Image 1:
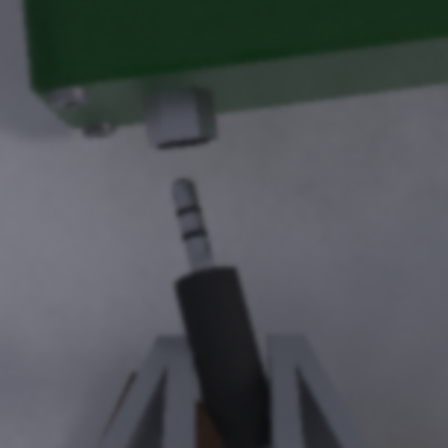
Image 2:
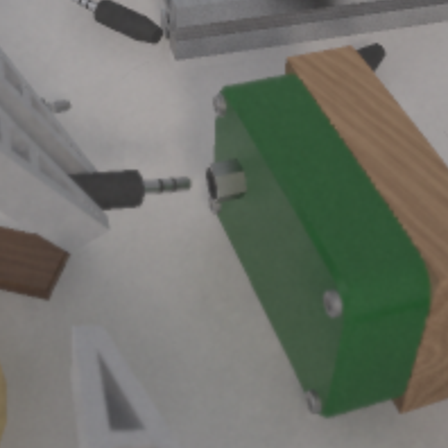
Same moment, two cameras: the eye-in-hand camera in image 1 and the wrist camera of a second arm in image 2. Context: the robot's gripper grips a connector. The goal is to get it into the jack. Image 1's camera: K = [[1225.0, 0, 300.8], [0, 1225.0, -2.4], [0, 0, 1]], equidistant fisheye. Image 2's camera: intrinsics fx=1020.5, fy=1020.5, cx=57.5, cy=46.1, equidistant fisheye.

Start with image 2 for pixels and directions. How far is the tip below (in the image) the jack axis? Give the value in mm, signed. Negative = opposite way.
-1.2
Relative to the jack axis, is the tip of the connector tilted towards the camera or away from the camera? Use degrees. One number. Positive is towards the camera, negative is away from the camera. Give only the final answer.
-15
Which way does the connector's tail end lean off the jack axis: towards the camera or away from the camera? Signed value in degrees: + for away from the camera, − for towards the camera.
-15
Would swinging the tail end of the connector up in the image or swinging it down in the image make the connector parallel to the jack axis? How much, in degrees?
Down, 6°
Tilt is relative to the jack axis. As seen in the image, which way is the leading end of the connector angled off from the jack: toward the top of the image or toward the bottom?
bottom
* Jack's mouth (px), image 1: (183, 143)
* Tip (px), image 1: (181, 182)
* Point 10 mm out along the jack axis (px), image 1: (192, 214)
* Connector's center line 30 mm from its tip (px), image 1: (235, 391)
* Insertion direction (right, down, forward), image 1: [-0.14, -0.96, 0.23]
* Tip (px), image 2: (189, 183)
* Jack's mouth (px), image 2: (211, 184)
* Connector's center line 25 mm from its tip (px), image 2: (92, 192)
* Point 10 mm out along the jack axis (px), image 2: (171, 192)
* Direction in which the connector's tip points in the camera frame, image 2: [0.93, -0.02, 0.38]
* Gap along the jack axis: 5.4 mm
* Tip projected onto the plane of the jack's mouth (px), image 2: (210, 179)
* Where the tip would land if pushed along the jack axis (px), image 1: (176, 143)
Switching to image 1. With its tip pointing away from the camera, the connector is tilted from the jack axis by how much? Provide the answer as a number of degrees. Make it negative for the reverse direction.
+15
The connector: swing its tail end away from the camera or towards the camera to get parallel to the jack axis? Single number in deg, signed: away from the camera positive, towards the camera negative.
+15
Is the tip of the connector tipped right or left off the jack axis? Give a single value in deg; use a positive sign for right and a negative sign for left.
-6
